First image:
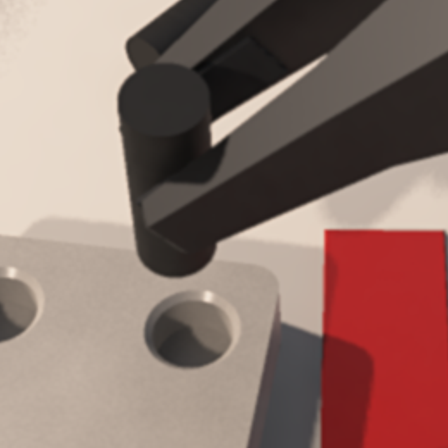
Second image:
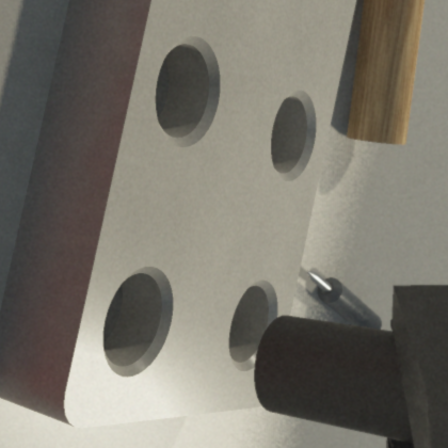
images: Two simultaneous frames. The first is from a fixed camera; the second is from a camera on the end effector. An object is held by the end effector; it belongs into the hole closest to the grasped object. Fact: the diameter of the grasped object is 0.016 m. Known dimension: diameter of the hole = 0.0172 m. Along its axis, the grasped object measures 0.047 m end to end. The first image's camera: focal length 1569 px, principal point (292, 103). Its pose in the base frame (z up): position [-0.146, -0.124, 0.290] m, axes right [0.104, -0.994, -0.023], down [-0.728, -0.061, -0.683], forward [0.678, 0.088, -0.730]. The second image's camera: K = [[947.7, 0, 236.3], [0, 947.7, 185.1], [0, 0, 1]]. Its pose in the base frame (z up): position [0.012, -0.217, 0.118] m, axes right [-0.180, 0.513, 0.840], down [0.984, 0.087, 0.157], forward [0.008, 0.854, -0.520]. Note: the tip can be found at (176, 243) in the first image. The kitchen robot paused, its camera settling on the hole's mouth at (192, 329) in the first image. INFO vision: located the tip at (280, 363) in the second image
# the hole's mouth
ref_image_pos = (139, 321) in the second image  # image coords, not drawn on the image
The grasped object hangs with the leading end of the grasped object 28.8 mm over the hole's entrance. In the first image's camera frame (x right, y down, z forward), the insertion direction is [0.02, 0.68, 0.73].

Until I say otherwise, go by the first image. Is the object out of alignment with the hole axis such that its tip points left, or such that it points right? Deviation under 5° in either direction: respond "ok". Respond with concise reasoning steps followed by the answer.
Tip at (176, 243)
30 mm back along its center line: (168, 154)
If it were straight, that would be at (164, 141)
The difference has a component of 2.8 px right
At about 5.52 px/mm, that's 2.8 / 5.52 = 0.5 mm
Its rear end leans asin(0.5 / 30) = 1° that way, so its tip points left
=> ok

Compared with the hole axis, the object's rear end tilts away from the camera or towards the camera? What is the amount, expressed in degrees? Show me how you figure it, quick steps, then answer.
Tip at (176, 243)
30 mm back along its center line: (168, 154)
If it were straight, that would be at (164, 141)
The difference has a component of 13.2 px towards the camera
At about 4.1 px/mm, that's 13.2 / 4.1 = 3.2 mm
Its rear end leans asin(3.2 / 30) = 6° that way, so its tip points away from the camera
=> Towards, 6°

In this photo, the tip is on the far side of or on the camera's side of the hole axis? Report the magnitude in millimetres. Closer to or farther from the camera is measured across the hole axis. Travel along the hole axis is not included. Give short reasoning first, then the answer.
The first image: tip at (176, 243), hole at (192, 329)
The second image: tip at (280, 363), hole at (139, 321)
Let g be the gap along the axis, d the offset away from the first image's camera, and s the offset to the right in the first image
s ≈ -1.0 mm
In the first image it looks 17.0 mm out along the axis: 0.58 g + 0.82 d = 17.0
In the second image it looks 24.2 mm out along the axis: 0.82 g + 0.25 d - 0.52 s = 24.2
Solving: g = 28.8 mm, d = 0.4 mm
=> Far side, 0.4 mm
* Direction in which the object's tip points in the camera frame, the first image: [-0.01, 0.60, 0.80]
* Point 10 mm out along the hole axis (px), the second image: (184, 335)
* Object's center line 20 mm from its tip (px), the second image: (391, 383)
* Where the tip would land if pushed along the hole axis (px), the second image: (143, 323)
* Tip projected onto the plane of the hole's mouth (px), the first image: (187, 327)
